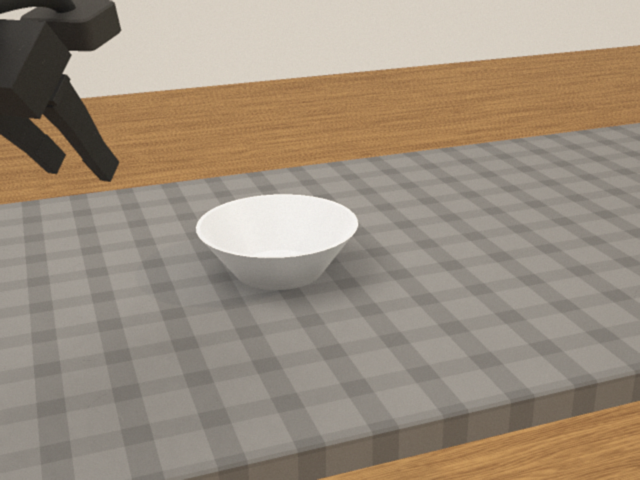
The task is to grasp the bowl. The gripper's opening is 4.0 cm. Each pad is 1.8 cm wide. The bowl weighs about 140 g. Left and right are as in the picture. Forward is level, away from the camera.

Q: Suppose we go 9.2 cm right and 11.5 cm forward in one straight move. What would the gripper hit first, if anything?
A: Nothing
